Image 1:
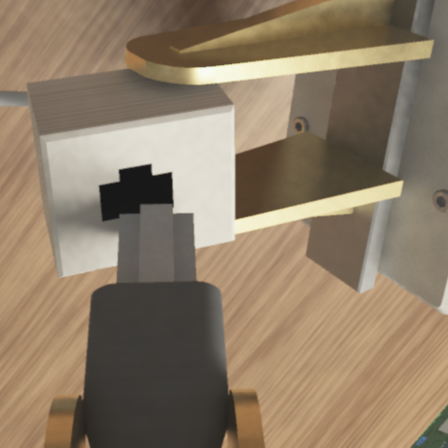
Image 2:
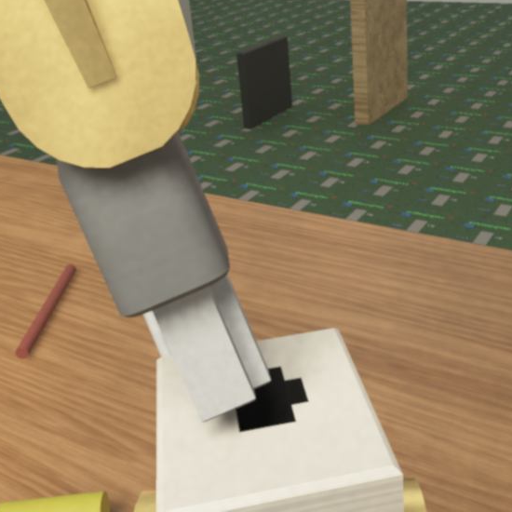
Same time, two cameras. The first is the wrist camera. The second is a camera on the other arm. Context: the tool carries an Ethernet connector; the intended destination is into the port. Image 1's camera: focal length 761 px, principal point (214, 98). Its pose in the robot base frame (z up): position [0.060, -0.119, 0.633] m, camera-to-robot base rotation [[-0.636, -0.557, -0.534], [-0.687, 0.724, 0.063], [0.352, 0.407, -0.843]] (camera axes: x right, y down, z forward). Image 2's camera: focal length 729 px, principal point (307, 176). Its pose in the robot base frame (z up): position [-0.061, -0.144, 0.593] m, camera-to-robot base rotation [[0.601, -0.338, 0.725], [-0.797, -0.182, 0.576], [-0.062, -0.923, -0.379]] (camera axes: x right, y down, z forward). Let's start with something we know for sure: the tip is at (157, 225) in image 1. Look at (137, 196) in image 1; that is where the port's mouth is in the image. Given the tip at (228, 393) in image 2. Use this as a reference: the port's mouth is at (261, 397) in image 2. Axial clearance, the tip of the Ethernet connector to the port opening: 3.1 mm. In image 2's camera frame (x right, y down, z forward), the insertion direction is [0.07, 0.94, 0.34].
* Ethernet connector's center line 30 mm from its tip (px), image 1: (156, 405)
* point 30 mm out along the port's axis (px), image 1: (190, 320)
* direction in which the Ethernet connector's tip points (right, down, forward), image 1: [-0.06, -0.66, 0.75]
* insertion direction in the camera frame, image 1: [-0.31, -0.42, 0.85]
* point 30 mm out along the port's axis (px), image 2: (236, 176)
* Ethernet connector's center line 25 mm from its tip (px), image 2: (146, 206)
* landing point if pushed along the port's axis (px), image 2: (230, 414)
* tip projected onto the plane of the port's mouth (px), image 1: (152, 215)

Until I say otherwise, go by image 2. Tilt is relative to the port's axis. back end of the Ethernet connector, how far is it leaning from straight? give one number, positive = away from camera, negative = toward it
+15°

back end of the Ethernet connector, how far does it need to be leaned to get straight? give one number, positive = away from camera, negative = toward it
-15°

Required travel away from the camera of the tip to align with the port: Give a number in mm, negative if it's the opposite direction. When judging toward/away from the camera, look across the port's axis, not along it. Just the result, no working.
2.4

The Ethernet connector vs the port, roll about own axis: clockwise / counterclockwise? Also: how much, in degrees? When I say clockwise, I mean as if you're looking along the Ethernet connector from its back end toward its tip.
0 degrees

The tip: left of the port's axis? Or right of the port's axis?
left

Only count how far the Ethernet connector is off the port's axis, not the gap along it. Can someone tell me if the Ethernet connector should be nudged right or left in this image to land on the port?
It should be nudged right.

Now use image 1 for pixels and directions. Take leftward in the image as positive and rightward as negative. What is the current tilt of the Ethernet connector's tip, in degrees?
-18°
